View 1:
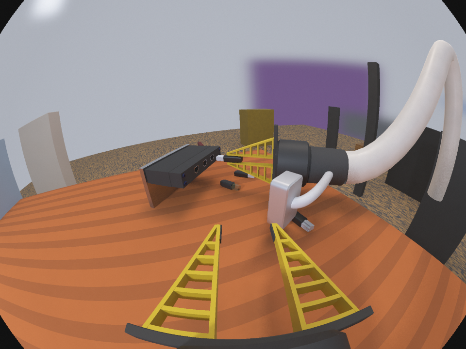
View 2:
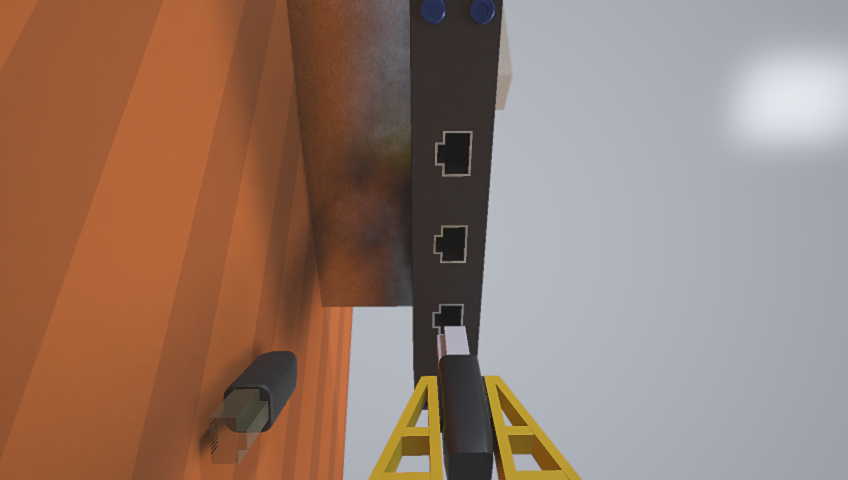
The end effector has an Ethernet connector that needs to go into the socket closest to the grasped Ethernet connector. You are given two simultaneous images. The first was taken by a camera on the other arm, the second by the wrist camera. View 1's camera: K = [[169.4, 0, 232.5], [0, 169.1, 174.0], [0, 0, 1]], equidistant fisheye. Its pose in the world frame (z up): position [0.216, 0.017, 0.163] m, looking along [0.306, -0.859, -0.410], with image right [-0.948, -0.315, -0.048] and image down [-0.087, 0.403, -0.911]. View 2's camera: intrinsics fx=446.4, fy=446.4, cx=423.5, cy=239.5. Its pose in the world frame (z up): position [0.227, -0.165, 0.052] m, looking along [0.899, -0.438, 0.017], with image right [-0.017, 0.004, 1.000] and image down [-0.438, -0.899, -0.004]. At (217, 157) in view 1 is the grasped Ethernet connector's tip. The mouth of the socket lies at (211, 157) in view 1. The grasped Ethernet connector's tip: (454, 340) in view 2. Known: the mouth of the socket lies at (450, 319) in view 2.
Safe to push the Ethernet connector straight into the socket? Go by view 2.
Yes. It's lined up and straight, so guide it straight in.
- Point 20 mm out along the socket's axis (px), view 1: (221, 157)
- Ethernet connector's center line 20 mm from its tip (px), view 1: (227, 158)
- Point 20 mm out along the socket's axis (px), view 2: (455, 358)
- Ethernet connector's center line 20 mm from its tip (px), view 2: (459, 384)
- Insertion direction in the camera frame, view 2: [-0.02, -0.44, 0.90]
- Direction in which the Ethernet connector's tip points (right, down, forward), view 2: [-0.02, -0.43, 0.90]
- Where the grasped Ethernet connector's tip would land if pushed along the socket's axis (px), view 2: (451, 319)
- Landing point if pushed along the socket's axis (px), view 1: (211, 157)
